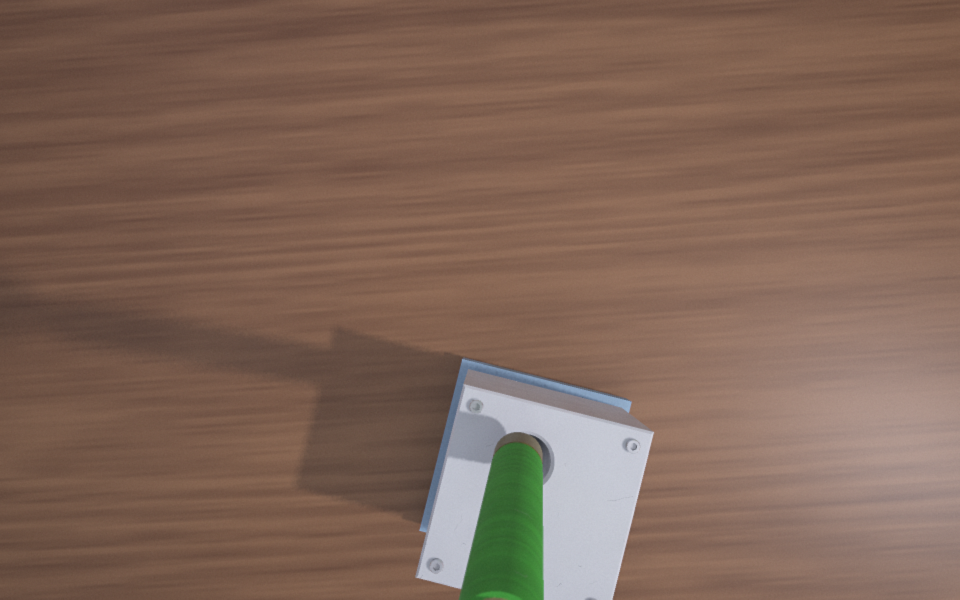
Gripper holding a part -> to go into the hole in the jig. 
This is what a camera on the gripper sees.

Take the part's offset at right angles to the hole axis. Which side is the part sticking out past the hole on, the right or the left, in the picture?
left
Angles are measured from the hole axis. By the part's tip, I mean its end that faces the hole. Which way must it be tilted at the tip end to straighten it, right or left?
left
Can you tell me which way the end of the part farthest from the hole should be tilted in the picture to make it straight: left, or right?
Right
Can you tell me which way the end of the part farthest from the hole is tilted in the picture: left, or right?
Left
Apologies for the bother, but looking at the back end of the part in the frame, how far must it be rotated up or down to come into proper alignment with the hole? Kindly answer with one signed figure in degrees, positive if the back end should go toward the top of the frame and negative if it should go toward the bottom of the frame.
+5°
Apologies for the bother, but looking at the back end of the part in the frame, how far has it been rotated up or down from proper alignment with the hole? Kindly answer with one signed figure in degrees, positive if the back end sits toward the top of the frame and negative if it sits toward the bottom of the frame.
-5°
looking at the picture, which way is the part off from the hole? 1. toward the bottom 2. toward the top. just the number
2
